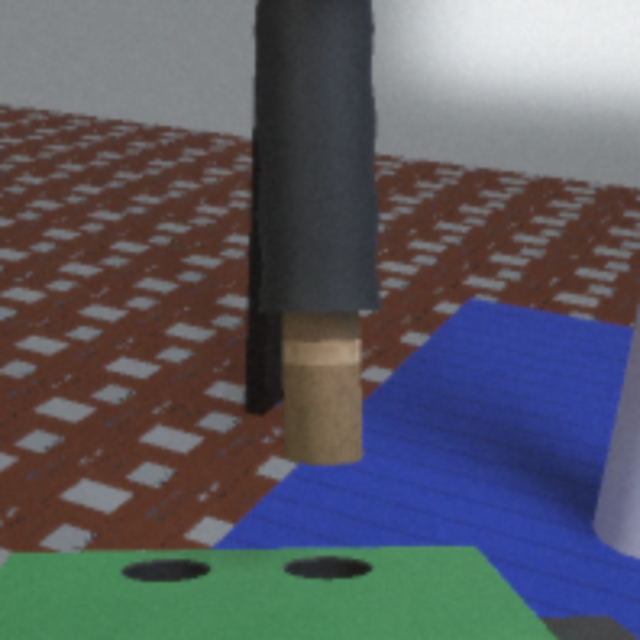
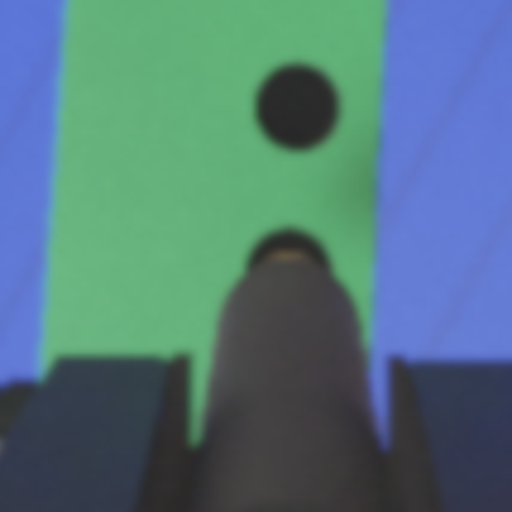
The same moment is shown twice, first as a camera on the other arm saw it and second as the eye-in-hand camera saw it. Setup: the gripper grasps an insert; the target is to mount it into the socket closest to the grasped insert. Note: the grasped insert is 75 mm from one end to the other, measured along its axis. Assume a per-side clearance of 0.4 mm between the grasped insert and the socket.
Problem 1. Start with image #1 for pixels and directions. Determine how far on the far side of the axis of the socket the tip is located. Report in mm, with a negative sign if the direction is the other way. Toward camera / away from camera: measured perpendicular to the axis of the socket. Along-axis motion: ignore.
0.0

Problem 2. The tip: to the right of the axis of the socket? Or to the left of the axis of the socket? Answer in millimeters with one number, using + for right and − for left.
-0.1

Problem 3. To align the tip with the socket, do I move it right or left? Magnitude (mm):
0.1 mm right

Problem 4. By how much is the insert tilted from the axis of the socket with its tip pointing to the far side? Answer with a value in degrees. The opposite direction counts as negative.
0

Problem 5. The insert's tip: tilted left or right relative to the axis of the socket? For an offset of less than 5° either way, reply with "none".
none
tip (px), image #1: [323, 459]
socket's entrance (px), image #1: [327, 567]
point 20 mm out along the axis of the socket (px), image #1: [322, 363]
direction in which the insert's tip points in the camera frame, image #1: [0.02, 1.00, -0.08]
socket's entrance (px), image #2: [289, 273]
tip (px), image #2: [289, 295]
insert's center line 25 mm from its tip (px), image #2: [289, 365]
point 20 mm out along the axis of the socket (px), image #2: [289, 320]
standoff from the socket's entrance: 10.5 mm
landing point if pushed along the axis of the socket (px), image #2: [289, 272]
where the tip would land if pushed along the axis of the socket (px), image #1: [326, 567]
